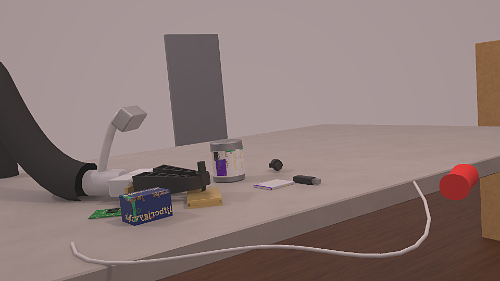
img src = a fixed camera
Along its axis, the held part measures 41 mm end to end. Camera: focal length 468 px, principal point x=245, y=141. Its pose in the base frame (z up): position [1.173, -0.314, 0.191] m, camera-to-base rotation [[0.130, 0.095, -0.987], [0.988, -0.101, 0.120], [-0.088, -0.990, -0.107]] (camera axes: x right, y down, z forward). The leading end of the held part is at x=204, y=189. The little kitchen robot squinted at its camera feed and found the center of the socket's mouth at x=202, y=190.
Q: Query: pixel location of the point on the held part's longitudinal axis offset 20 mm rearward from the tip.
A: x=202, y=176
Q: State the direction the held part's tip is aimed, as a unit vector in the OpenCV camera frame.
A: [0.09, 0.99, 0.12]
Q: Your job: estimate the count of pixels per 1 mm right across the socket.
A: 0.7
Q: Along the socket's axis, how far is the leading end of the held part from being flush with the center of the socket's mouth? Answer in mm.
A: 1.3 mm
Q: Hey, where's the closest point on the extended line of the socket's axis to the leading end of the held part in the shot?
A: x=202, y=190
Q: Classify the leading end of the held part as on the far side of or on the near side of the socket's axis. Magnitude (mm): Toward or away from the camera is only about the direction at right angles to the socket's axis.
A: Hard to tell from this view: probably between 9.0 mm to the near side and 20.0 mm to the far side. A closer look or another angle would help.
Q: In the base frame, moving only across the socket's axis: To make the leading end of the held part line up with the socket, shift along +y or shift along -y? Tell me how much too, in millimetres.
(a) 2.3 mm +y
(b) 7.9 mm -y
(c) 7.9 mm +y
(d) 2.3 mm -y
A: d
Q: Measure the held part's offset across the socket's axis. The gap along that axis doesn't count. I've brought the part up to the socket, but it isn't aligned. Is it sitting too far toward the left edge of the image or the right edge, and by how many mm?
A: The right edge, 2.2 mm
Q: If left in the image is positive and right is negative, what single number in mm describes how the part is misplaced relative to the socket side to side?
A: -2.2 mm
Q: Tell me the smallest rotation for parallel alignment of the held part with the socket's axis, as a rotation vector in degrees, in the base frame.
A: [0, -1, 0]
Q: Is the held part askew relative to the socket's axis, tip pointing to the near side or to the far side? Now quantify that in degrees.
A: Hard to tell from this view: probably between 16° to the near side and 25° to the far side. I'd look again from closer, or from another side.
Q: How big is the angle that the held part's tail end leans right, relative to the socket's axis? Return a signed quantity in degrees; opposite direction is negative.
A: 0
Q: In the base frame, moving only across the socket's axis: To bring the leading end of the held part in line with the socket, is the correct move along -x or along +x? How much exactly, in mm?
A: Can't tell exactly from this view: probably between 3.0 mm -x and 27.0 mm +x. A closer look or another angle would help.
